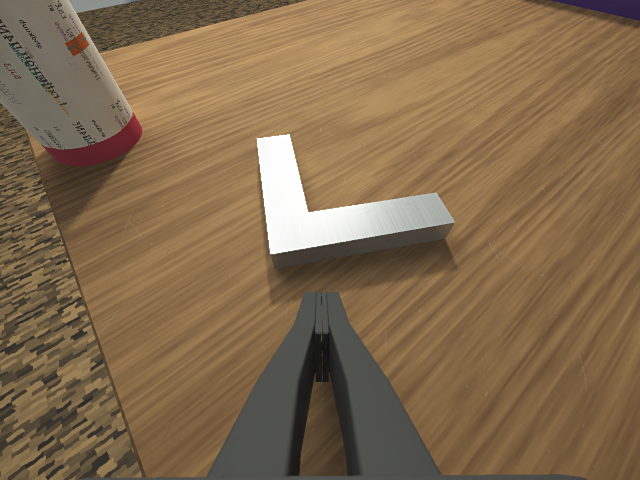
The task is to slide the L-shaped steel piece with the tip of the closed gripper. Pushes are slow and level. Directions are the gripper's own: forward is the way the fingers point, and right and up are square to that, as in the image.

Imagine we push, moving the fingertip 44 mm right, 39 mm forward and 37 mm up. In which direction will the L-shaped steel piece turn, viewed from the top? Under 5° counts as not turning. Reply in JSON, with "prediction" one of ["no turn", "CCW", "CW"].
{"prediction": "CCW"}

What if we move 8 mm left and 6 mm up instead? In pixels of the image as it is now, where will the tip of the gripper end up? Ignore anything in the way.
(305, 299)

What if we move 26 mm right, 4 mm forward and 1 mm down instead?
(374, 308)

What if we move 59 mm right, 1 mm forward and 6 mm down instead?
(444, 320)
